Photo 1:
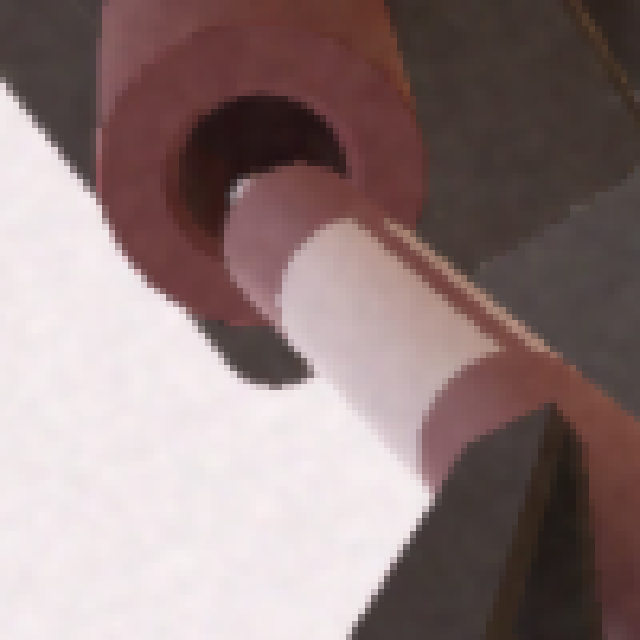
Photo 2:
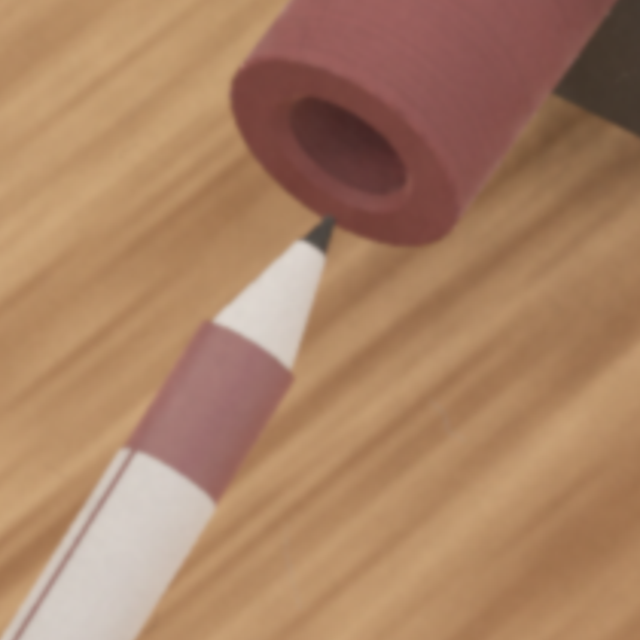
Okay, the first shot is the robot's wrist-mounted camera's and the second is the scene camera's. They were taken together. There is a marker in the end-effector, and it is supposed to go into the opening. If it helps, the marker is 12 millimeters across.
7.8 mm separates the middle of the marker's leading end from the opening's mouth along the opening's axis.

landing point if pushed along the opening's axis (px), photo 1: (238, 151)
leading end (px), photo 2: (331, 217)
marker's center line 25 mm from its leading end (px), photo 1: (323, 263)

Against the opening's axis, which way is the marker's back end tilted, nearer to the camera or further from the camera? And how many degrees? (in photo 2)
14 degrees further

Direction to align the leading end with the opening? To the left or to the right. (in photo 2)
left
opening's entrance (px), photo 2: (341, 154)

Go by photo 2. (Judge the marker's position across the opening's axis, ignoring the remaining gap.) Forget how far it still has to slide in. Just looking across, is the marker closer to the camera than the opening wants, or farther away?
closer

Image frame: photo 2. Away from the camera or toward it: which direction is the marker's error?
Toward the camera.
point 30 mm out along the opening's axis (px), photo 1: (280, 324)
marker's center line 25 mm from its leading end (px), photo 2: (212, 408)
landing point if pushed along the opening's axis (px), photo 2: (368, 167)
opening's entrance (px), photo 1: (263, 180)
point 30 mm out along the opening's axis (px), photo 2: (196, 352)
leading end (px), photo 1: (241, 185)

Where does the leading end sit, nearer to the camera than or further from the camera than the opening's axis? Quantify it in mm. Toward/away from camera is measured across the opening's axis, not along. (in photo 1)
2.9 mm nearer

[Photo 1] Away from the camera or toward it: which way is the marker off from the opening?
toward
